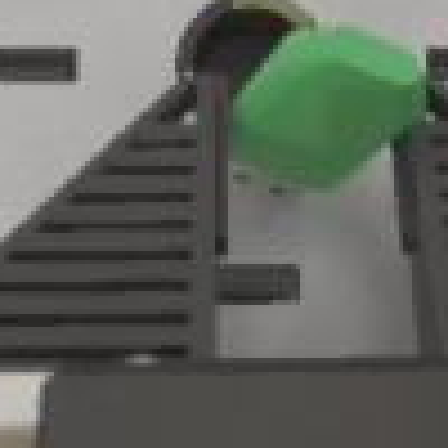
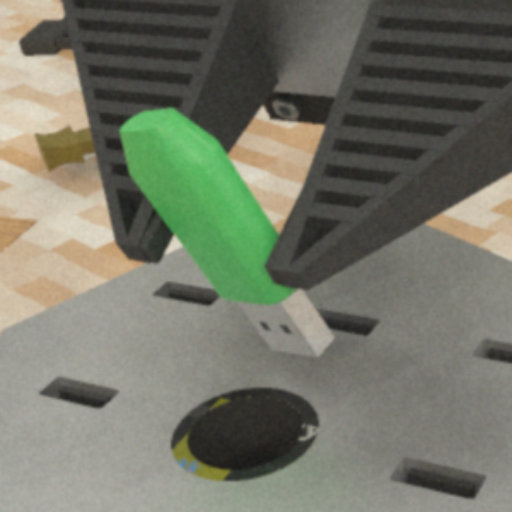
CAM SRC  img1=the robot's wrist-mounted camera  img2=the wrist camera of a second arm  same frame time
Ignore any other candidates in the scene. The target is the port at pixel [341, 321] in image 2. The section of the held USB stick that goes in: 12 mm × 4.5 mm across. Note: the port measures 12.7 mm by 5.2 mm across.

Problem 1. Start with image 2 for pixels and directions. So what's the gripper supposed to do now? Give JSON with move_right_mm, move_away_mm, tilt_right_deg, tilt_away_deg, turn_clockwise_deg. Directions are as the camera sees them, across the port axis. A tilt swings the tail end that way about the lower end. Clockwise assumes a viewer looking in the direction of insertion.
{"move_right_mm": 6.7, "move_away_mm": 11.3, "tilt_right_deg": 22, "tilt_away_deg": -2, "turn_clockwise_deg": -16}
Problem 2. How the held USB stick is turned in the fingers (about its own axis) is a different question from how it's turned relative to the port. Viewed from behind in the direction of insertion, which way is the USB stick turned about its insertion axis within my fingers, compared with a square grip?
Clockwise
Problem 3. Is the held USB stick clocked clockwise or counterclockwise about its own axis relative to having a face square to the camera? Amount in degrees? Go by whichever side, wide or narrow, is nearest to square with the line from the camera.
Counterclockwise, 27°
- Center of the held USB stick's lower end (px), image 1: (249, 184)
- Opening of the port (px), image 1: (253, 284)
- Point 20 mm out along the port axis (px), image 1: (255, 268)
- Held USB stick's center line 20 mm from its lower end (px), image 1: (303, 128)
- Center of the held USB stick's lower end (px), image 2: (303, 344)
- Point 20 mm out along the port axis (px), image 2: (325, 214)
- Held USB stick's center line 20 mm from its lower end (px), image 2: (233, 245)
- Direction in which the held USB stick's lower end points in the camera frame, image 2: [0.44, 0.67, 0.60]
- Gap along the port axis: 4.0 mm
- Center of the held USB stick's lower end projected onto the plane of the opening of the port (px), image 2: (306, 365)
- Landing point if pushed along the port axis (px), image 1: (249, 189)
